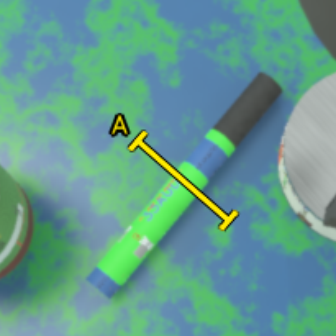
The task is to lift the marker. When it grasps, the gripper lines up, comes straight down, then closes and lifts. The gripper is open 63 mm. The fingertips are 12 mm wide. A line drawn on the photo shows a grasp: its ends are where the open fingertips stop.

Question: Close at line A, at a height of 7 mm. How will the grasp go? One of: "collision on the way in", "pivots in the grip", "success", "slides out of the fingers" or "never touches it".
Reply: success
